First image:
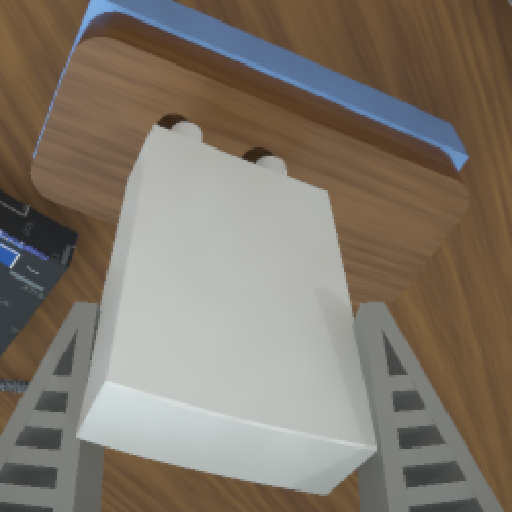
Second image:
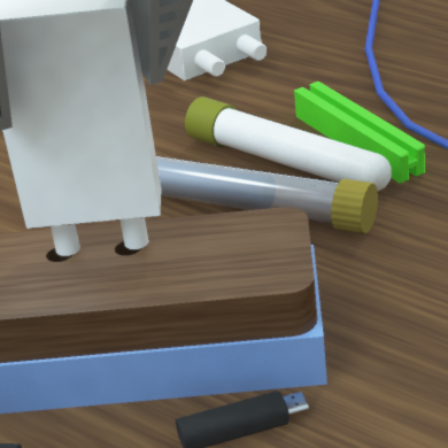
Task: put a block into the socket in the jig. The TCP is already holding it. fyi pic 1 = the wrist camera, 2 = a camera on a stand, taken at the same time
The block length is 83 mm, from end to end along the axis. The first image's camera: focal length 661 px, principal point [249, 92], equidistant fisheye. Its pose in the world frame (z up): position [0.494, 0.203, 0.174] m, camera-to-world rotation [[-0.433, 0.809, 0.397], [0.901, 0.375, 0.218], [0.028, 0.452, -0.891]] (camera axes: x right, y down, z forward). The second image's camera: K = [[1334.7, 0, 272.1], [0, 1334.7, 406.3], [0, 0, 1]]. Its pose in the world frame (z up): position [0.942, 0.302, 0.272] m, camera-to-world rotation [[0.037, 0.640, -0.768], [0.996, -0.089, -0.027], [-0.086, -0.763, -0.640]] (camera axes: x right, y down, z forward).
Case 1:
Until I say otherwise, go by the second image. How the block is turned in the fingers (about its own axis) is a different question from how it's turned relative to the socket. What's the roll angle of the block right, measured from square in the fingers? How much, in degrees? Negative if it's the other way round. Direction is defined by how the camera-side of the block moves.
-24.7

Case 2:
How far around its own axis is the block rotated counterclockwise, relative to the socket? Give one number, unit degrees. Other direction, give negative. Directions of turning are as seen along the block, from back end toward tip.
0.0

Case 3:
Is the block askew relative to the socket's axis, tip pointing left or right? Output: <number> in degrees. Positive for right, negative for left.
0.1

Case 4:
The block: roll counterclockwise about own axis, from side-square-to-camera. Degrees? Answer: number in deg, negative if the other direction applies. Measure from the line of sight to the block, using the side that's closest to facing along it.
-9.6
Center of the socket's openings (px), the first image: [216, 146]
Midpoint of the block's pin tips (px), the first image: [228, 151]
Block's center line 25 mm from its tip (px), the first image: [228, 213]
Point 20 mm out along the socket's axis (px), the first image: [215, 194]
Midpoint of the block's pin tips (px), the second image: [102, 247]
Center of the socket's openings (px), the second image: [94, 251]
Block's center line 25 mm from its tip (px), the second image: [89, 180]
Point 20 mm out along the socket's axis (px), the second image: [83, 198]
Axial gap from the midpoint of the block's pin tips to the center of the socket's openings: 0.0009 m
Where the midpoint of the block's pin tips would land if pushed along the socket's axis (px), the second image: [103, 249]
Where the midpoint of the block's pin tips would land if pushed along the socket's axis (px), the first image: [228, 149]

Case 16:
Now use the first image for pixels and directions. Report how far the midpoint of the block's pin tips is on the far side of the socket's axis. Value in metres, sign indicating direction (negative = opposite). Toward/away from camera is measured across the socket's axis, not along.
0.0008
